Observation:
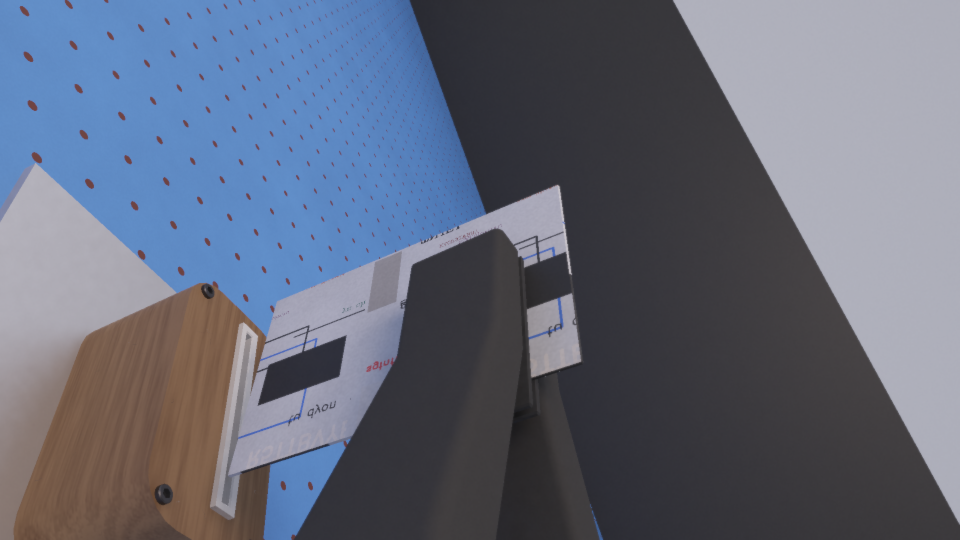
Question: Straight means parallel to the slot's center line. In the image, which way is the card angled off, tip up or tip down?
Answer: Tip up
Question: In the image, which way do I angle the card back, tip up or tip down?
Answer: Tip down
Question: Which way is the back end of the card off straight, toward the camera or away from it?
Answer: Toward the camera, by 9°.
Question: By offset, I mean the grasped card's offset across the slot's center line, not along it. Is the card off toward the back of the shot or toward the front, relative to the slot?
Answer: Toward the front
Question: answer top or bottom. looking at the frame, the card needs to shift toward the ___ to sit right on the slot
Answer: bottom
